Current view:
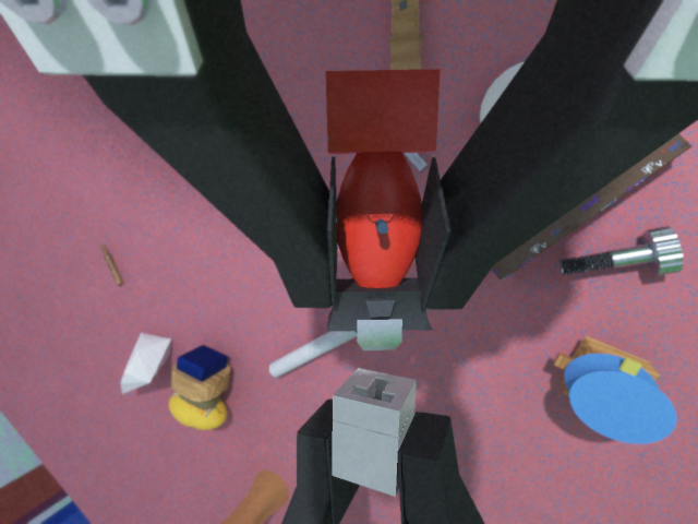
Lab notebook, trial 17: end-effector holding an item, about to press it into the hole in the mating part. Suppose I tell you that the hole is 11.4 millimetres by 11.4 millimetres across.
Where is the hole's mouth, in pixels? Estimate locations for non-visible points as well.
(376, 387)

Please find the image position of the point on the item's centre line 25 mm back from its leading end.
(378, 249)

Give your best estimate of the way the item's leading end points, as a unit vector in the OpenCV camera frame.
[0.01, 0.96, 0.27]

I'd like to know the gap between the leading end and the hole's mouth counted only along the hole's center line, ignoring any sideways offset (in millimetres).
14

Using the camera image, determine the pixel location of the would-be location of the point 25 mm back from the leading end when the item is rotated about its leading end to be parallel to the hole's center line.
(381, 247)

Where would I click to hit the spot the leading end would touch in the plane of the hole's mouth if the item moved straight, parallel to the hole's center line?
(376, 391)

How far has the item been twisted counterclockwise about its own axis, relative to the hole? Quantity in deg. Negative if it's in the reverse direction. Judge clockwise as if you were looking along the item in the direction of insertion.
23

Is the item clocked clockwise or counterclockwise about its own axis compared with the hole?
Counterclockwise

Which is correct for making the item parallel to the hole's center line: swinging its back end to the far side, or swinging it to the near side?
Far side

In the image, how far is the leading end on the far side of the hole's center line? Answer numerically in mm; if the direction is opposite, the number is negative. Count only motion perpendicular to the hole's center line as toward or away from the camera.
-2

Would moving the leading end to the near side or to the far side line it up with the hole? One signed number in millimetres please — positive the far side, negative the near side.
2
